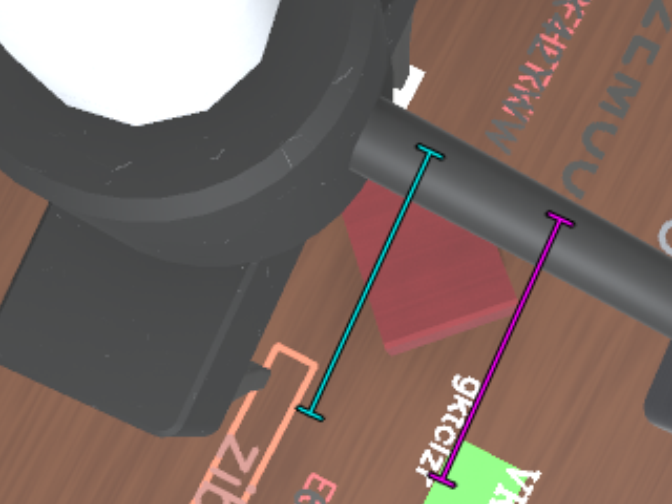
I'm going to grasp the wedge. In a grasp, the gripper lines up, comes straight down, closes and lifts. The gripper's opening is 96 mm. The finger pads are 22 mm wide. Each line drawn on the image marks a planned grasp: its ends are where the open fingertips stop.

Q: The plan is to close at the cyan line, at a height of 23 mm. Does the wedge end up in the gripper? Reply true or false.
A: false
